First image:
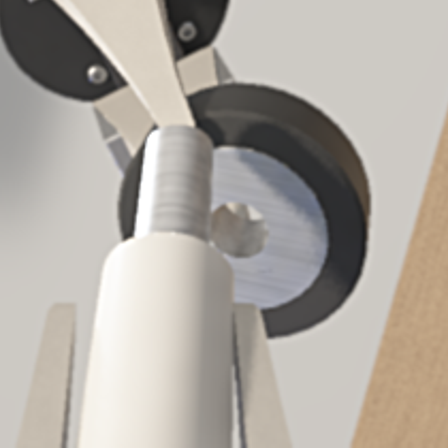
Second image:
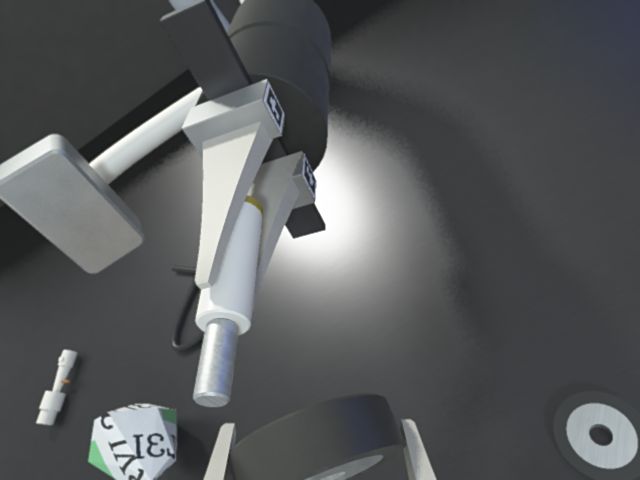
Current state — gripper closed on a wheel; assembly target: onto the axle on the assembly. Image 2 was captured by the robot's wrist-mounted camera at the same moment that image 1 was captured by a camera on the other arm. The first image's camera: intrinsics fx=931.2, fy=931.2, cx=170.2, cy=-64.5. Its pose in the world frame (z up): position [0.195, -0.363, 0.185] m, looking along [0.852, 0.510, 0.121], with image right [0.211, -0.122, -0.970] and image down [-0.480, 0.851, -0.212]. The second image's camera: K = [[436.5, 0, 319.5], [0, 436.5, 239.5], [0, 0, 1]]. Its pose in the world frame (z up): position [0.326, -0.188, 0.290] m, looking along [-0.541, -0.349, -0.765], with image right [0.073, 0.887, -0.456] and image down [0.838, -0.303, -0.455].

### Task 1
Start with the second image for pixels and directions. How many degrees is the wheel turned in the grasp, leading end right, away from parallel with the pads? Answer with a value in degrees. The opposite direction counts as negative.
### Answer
-18
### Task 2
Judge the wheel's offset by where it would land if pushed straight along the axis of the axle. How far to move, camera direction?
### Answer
4 mm away from the camera.
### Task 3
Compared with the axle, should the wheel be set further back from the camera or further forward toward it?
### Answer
Further back
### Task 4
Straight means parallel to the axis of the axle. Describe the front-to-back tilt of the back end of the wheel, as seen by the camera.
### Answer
Leaning away from the camera
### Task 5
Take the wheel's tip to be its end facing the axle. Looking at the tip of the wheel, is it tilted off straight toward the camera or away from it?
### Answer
Toward
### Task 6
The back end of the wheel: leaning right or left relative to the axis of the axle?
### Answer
Right
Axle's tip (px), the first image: (180, 146)
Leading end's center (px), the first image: (237, 230)
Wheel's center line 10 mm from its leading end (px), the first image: (247, 200)
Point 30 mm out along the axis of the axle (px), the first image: (190, 26)
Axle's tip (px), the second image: (211, 401)
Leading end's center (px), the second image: (309, 428)
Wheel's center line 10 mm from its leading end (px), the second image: (322, 469)
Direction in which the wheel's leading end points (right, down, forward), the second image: [-0.33, -0.77, 0.55]
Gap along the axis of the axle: 7 mm
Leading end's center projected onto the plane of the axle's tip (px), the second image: (309, 400)
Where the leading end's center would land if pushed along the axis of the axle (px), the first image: (237, 265)
